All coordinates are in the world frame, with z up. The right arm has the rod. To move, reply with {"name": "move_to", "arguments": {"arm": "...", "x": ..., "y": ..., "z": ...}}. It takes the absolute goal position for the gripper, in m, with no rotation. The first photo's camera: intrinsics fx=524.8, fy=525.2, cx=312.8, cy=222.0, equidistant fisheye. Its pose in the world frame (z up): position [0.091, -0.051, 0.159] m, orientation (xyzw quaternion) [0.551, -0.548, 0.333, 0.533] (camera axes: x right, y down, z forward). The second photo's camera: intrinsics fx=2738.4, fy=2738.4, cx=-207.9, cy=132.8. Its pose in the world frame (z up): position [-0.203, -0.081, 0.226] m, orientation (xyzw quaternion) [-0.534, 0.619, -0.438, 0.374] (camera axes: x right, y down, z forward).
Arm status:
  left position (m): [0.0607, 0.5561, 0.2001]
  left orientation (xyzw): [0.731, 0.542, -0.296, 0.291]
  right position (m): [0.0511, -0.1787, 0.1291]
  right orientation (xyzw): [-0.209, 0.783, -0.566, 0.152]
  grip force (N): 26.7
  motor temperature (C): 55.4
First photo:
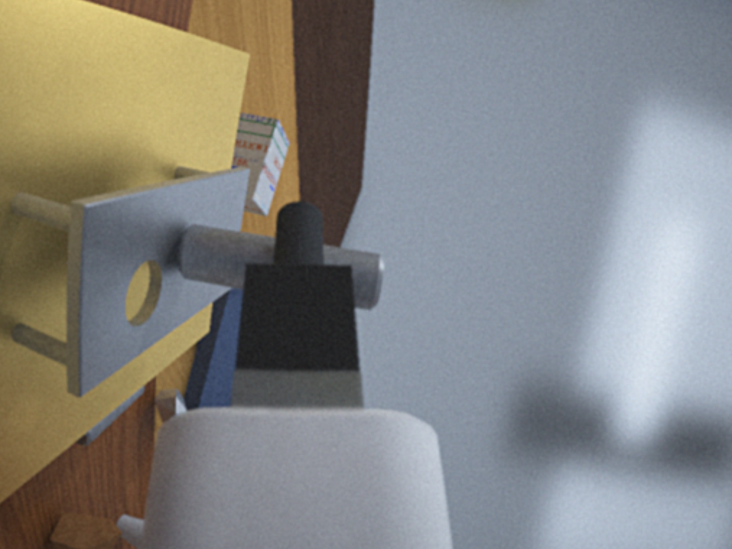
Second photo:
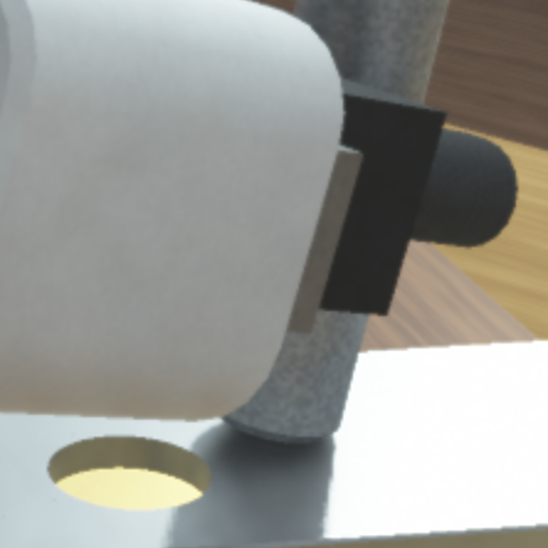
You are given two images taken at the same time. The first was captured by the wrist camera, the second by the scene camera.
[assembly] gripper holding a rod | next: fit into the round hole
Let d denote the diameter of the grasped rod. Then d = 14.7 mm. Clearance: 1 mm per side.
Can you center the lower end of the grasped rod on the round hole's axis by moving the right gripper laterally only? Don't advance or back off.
{"name": "move_to", "arguments": {"arm": "right", "x": 0.0438, "y": -0.1616, "z": 0.1291}}

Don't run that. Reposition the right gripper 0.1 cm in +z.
{"name": "move_to", "arguments": {"arm": "right", "x": 0.0511, "y": -0.1787, "z": 0.1301}}
